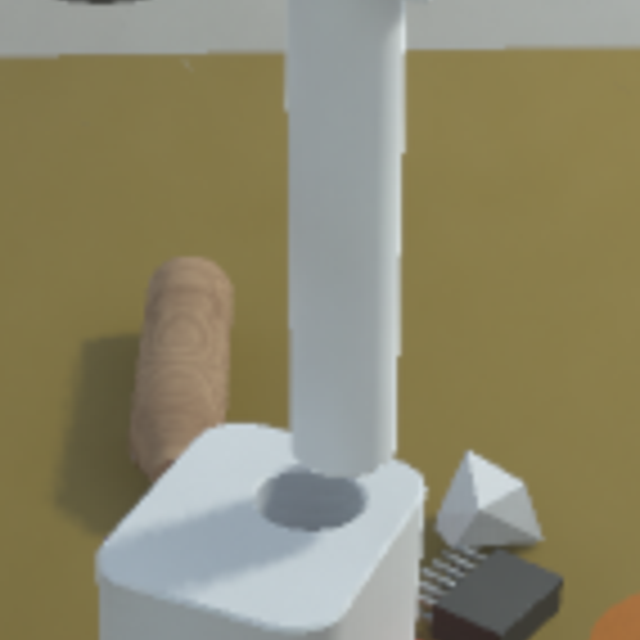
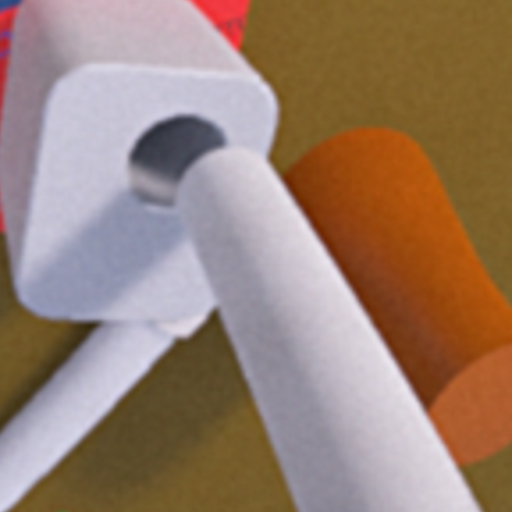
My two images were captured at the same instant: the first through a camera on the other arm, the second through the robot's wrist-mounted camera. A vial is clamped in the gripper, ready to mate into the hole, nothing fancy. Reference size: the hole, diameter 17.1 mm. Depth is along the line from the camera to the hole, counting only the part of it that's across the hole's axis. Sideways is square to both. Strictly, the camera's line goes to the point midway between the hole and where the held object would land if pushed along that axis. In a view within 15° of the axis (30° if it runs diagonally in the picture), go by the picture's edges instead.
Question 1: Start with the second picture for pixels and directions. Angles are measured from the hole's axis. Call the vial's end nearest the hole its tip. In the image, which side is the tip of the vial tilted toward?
Right
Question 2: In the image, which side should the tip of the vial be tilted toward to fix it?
Left
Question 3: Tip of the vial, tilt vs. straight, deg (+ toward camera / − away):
-1.8°
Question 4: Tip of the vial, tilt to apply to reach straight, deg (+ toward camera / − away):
1.8°
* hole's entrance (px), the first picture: (309, 496)
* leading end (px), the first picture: (343, 453)
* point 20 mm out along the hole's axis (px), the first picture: (313, 387)
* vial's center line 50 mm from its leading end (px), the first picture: (344, 149)
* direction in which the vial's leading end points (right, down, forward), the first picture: [0.02, 0.85, 0.53]
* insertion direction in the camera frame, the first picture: [-0.01, 0.84, 0.55]
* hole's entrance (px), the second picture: (178, 164)
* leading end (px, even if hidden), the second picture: (224, 190)
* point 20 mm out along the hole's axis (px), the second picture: (213, 229)
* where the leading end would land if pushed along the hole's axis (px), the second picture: (207, 163)
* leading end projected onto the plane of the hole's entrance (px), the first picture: (340, 502)
